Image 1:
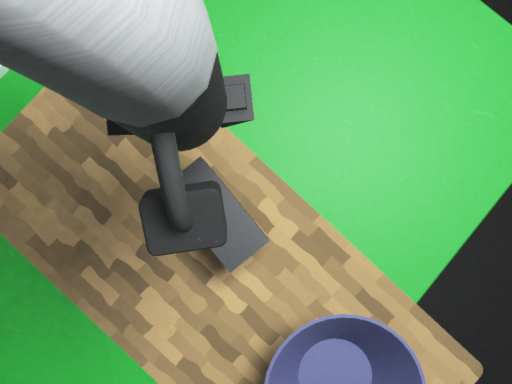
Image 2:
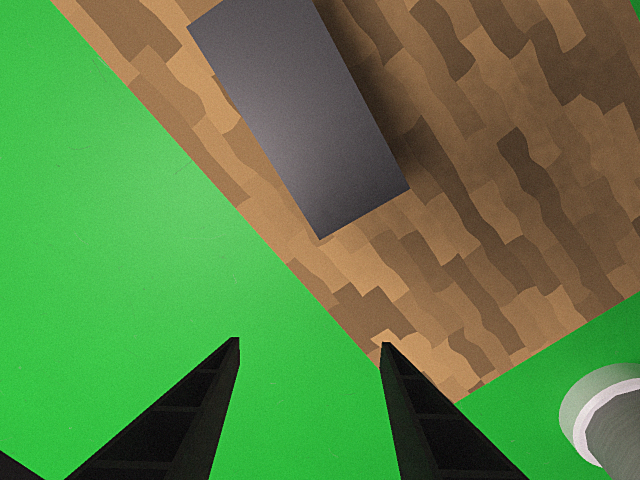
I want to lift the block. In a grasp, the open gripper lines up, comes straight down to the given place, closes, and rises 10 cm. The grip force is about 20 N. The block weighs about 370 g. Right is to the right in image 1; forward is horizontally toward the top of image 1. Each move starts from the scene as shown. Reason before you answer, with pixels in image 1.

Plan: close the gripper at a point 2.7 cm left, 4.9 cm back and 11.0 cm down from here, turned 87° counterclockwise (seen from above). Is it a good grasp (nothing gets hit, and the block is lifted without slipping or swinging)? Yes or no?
Open fingertips: (179, 162) and (181, 207)
Their height above the table: 2.7 cm
Way in: a finger hits the block at (180, 208).
Answer: No

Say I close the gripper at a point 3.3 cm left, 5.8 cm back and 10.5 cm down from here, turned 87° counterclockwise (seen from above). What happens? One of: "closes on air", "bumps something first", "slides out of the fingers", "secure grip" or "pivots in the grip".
Open fingertips: (173, 170) and (175, 216)
Their height above the table: 3.2 cm
Way in: clear.
The fingers overlap it by 4.0 cm from their tips.
They meet a corner or a slope.
That's too steep for friction to hold.
Answer: slides out of the fingers
